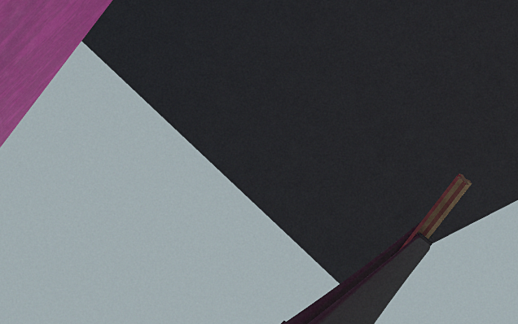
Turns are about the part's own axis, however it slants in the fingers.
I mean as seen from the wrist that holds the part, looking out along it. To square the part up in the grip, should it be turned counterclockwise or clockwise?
counterclockwise

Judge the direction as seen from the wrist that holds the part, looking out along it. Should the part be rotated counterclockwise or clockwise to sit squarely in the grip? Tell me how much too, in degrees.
31.4 deg counterclockwise

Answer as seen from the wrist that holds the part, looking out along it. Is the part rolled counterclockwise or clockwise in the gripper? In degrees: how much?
31.4 deg clockwise

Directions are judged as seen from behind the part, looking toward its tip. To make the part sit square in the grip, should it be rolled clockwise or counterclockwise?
counterclockwise
